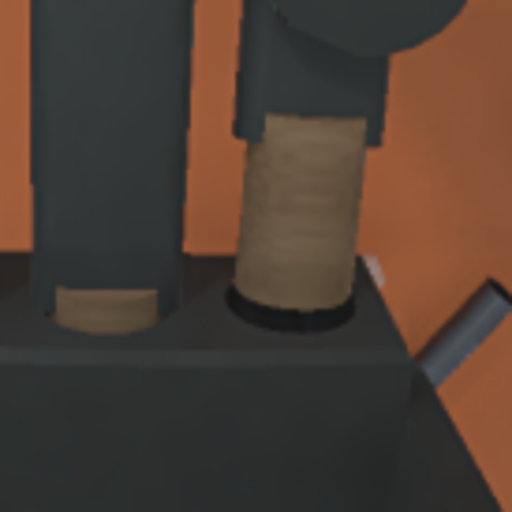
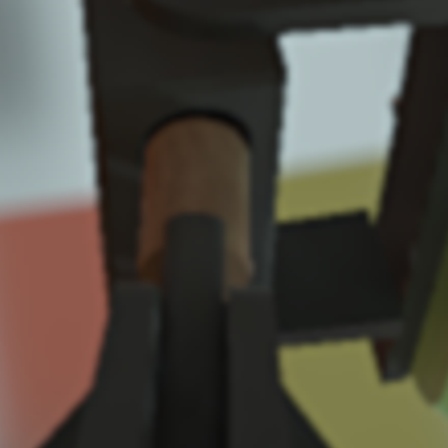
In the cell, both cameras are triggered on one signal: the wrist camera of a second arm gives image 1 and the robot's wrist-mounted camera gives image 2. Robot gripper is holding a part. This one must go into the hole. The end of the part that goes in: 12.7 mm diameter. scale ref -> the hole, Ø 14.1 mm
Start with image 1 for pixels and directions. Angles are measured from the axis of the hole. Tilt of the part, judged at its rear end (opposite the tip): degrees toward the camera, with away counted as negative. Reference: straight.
-10°
